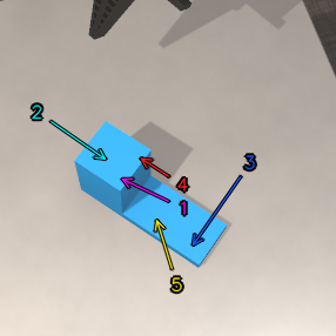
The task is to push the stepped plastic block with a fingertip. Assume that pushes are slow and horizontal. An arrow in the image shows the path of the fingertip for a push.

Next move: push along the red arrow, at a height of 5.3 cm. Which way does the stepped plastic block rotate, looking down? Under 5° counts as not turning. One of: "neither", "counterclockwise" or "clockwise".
counterclockwise
